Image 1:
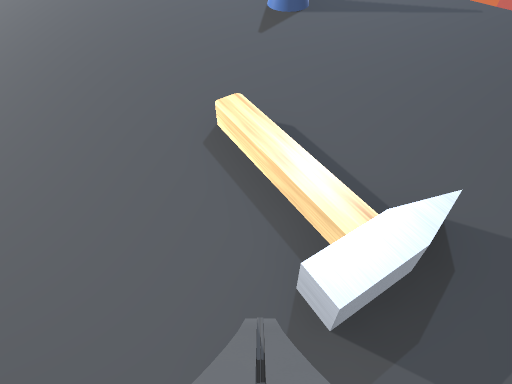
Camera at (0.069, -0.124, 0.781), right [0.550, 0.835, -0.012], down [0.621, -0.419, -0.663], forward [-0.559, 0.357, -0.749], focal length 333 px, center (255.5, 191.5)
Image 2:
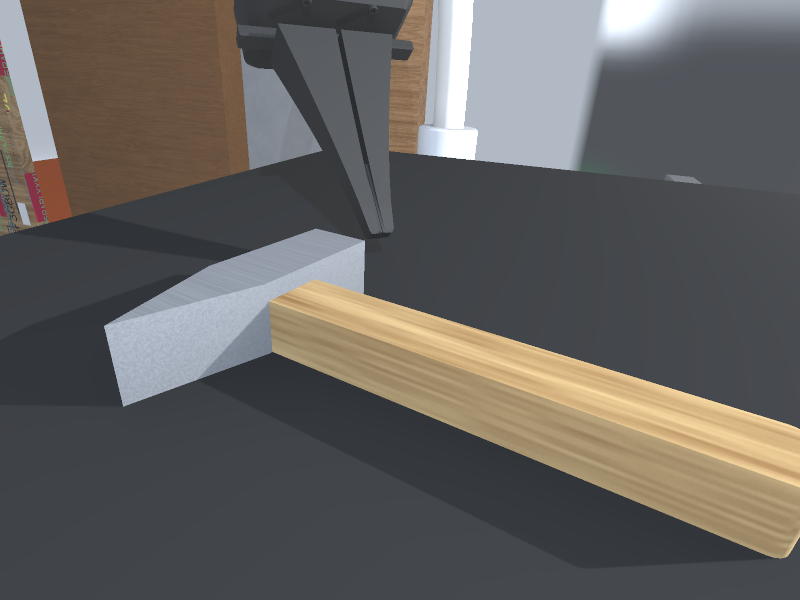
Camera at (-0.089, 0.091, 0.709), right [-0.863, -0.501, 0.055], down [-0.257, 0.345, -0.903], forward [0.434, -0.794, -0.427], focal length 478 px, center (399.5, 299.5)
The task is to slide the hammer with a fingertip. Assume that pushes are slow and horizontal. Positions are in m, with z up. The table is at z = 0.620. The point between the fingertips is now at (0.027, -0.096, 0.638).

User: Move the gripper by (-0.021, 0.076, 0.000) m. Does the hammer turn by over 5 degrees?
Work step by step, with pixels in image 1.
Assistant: The push goes from (260, 326) to (354, 213).
In image 1, it goes mostly up.
The center of mass is at (366, 245). Projected to the push's height, it's at (369, 238).
The push's line passes left of the center of mass.
Pushing up, left of the center of mass, turns it clockwise.
Answer: Yes

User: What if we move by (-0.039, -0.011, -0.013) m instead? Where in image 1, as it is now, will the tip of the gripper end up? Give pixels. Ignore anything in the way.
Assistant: (199, 282)

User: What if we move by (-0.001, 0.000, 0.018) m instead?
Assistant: (258, 307)

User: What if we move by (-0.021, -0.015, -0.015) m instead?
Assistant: (209, 317)

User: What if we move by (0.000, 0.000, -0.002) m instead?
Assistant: (260, 328)

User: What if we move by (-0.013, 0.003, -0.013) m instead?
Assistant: (250, 309)
